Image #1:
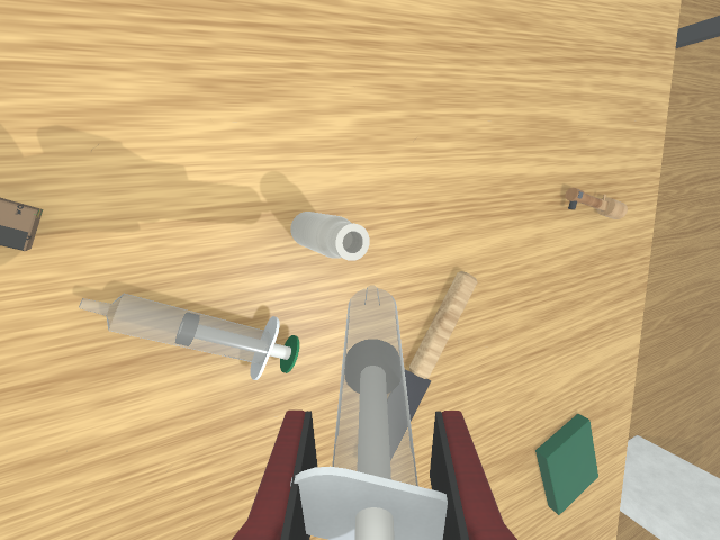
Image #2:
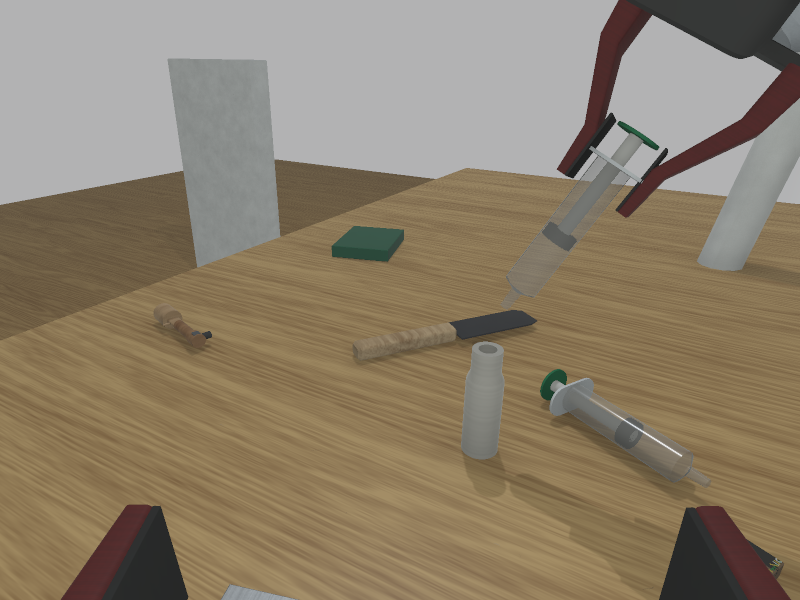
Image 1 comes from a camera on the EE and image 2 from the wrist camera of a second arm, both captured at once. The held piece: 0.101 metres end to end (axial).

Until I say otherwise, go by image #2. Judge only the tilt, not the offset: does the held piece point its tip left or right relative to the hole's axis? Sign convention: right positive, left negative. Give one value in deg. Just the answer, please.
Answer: -30.5
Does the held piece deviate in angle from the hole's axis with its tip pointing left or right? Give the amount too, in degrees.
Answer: Left, 30.5 degrees
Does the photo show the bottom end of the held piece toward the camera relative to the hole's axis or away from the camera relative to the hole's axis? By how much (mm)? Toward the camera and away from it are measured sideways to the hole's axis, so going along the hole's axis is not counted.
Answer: Away, 15.7 mm
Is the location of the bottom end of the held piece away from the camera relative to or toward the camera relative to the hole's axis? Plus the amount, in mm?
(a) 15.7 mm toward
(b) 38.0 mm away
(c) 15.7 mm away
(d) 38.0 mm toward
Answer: c
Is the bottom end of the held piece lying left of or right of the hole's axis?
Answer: Right
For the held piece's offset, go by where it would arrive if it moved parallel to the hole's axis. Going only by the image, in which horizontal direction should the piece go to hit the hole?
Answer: Leftward
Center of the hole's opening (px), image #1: [353, 242]
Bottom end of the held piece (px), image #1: [372, 290]
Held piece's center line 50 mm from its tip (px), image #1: [373, 381]
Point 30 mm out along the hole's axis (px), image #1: [388, 252]
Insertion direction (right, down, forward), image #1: [-0.44, -0.19, 0.88]
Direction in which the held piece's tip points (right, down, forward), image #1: [0.02, -0.45, 0.89]
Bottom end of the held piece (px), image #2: [504, 306]
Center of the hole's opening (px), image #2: [487, 349]
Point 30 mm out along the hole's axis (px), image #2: [492, 294]
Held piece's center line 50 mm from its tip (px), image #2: [566, 227]
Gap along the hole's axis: 17.1 mm
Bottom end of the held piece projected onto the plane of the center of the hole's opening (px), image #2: [501, 336]
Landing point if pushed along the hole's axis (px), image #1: [353, 280]
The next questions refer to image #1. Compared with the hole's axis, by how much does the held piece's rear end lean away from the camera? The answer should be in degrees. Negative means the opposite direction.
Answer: -19.2
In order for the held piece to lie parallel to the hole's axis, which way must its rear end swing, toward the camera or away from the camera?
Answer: Away
